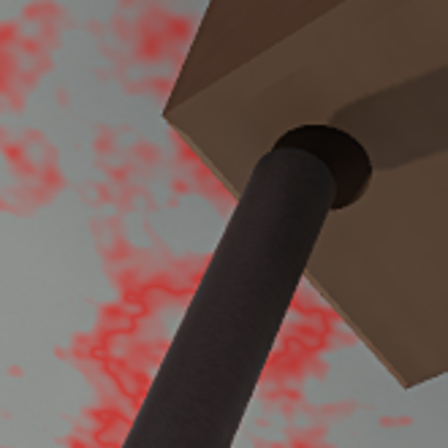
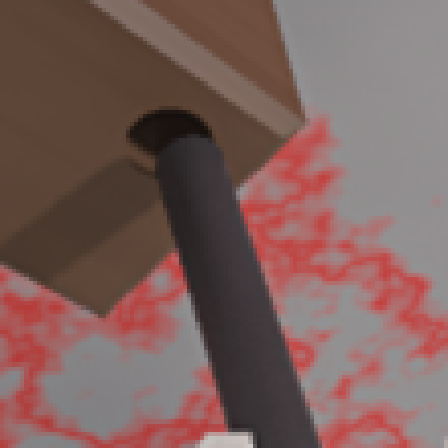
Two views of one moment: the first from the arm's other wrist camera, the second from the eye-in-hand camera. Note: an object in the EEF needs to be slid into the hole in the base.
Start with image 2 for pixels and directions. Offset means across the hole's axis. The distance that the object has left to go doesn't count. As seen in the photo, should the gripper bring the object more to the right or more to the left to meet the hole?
It should bring it more to the left.
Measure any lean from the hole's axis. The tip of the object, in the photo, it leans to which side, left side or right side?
left
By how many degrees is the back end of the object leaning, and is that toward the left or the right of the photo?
4°, toward the right.
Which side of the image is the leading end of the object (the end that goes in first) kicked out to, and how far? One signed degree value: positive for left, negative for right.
4°
